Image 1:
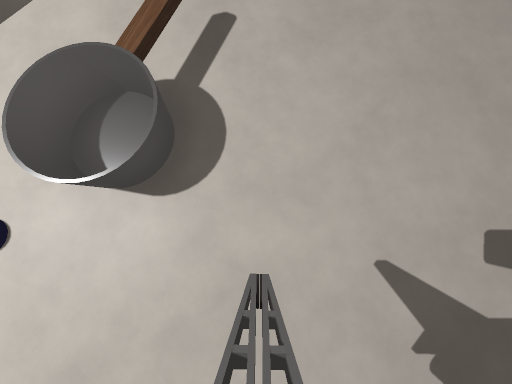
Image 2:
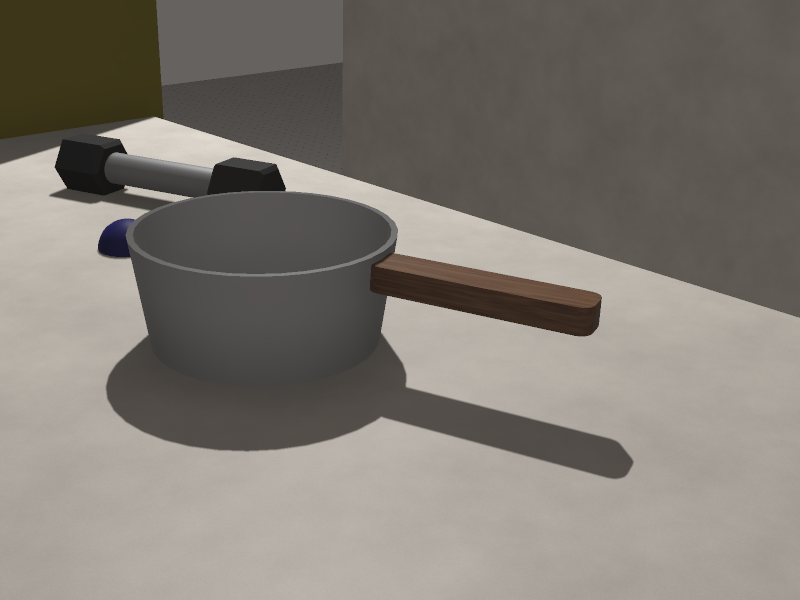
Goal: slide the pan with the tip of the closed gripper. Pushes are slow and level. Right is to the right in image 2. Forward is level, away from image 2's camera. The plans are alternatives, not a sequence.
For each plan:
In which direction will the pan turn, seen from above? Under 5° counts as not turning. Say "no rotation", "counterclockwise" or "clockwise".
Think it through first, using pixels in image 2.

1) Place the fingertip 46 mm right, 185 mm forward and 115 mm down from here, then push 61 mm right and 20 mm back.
Center of mass: (276, 298)
Path: (108, 297) to (210, 313)
The line of the push goes through the center of mass.
That leaves almost no lever to turn it.
Answer: no rotation

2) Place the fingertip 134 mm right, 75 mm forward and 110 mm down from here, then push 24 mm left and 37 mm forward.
Center of mass: (276, 298)
Path: (235, 378) to (199, 344)
Looking along the push, its line passes 51 mm left of the center of mass.
Pushing on the left turns it clockwise.
Answer: clockwise
